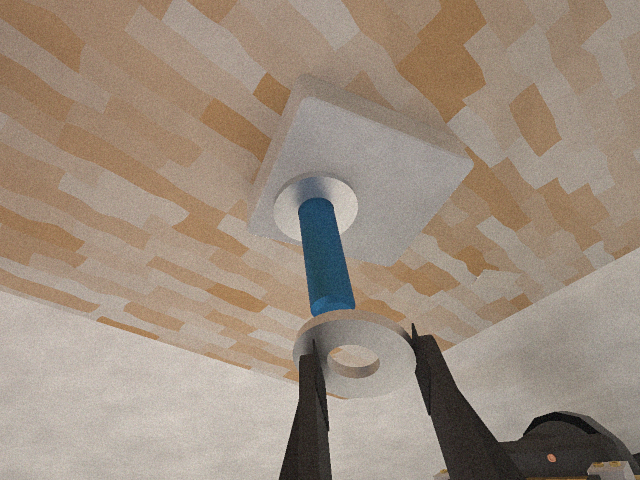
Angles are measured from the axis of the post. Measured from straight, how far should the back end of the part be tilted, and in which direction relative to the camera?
10.5°, away from the camera
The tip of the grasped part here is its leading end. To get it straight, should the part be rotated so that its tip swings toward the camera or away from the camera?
Toward the camera
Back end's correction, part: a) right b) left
a
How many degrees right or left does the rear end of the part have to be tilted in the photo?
12.4° right.
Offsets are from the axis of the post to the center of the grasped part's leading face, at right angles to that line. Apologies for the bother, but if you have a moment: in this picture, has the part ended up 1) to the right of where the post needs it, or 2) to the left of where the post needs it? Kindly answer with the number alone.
1
